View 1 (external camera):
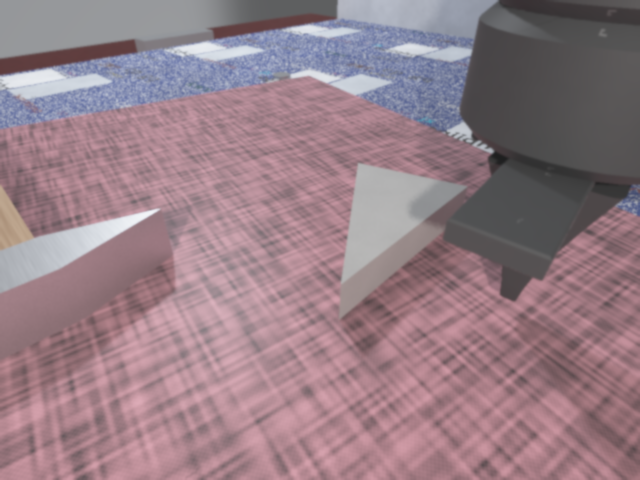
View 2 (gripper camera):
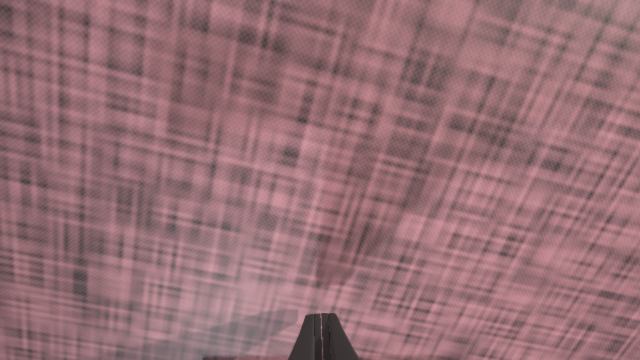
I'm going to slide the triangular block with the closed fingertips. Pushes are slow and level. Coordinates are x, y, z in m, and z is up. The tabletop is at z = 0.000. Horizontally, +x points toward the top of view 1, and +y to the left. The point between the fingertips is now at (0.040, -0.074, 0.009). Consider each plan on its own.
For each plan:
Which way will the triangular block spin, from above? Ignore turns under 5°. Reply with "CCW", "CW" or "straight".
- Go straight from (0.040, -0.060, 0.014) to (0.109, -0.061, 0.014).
CCW
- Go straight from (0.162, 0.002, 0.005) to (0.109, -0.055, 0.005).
CW
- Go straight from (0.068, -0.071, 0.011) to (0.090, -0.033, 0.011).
straight
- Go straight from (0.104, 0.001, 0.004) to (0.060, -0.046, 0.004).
CCW
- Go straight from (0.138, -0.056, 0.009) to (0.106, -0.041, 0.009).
straight
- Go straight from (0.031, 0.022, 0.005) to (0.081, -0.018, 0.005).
CCW
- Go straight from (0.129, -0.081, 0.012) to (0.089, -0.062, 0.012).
CW
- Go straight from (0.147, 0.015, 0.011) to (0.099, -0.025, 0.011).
CW
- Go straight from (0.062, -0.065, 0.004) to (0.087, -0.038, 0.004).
straight
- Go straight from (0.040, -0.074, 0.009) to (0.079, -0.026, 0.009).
CW
